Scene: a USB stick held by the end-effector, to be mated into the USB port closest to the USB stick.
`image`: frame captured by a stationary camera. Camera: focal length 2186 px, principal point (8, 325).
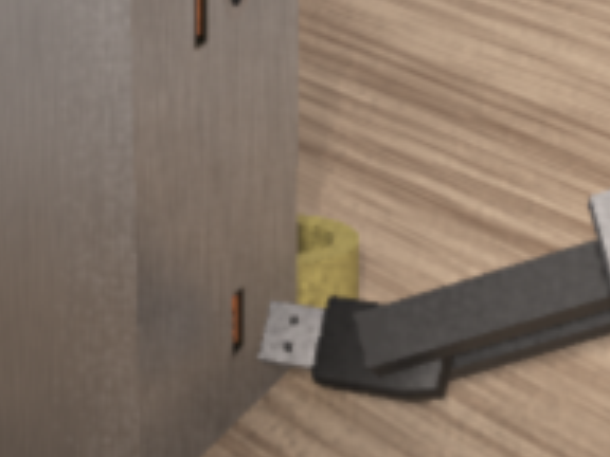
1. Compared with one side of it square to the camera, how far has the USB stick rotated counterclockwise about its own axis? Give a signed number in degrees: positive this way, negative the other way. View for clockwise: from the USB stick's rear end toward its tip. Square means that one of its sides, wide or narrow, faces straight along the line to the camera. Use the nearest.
-9
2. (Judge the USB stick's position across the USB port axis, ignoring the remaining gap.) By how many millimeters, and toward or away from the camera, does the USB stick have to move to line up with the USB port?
2.7 mm away from the camera.
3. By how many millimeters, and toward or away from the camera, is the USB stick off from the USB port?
2.7 mm toward the camera.
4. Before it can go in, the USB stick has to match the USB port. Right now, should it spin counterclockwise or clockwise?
counterclockwise
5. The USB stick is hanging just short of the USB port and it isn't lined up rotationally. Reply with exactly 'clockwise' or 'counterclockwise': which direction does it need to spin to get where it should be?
counterclockwise
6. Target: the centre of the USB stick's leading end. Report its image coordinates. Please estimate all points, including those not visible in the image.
(267, 331)
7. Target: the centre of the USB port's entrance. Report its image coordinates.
(237, 321)
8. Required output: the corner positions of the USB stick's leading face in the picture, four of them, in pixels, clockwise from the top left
(270, 299), (277, 305), (264, 363), (257, 358)
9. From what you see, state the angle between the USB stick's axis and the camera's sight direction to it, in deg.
69°
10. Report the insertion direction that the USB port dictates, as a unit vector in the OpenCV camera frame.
[-0.88, -0.15, 0.46]
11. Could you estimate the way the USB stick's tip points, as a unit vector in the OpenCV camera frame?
[-0.88, -0.15, 0.46]
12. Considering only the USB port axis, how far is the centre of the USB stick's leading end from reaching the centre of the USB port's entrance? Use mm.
7.7 mm
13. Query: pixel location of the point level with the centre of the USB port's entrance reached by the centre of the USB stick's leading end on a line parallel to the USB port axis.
(231, 325)
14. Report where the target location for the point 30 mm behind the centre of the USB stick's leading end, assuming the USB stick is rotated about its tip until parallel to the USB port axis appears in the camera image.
(413, 355)
